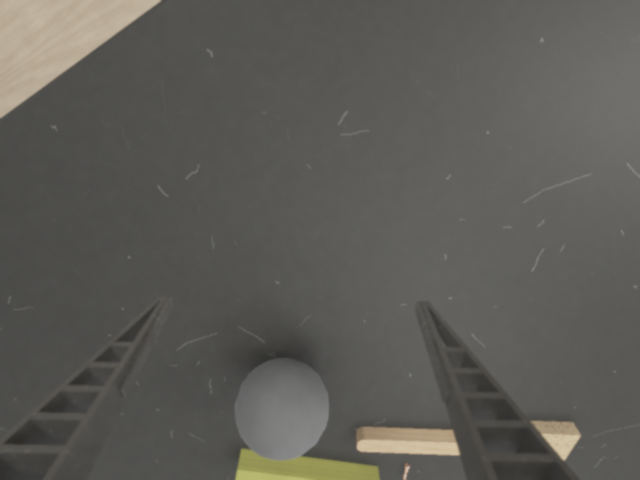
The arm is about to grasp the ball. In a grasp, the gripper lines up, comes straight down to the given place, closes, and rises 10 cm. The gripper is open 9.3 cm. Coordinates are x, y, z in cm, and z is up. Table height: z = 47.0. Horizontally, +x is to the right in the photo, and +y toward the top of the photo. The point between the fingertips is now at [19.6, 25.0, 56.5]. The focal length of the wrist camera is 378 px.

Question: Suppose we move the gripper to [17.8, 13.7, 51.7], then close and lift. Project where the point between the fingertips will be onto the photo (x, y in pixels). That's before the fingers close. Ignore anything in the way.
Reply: [276, 390]

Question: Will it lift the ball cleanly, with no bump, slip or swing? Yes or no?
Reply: No

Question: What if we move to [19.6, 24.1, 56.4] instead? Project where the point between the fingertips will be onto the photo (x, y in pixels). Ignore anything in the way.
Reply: [294, 319]

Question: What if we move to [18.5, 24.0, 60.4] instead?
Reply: [250, 409]
